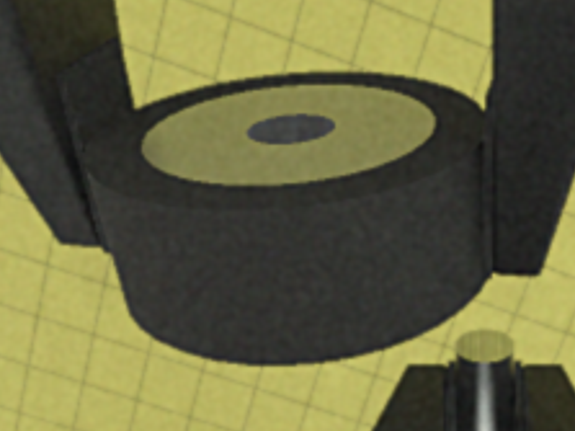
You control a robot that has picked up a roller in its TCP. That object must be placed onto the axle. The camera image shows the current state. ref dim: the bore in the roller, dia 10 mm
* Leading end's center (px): (313, 271)
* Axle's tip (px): (484, 345)
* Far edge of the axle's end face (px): (481, 329)
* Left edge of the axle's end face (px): (454, 346)
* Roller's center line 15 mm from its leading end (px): (294, 154)
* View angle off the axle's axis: 57°
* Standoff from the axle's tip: 11 mm
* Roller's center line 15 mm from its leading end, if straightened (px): (298, 155)
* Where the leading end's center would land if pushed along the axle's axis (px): (322, 344)

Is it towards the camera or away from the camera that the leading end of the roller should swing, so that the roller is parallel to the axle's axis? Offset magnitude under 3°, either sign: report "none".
none

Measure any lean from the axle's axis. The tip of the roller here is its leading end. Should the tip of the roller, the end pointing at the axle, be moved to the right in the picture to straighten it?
No

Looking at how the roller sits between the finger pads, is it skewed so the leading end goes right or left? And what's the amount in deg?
Right, 2°

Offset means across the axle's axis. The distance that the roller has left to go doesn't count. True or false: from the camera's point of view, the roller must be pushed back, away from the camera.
False

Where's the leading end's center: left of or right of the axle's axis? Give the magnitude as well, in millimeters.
Left, 21 mm

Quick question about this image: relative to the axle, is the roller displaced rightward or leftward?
It's displaced leftward.
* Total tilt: 2°
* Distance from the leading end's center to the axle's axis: 21 mm
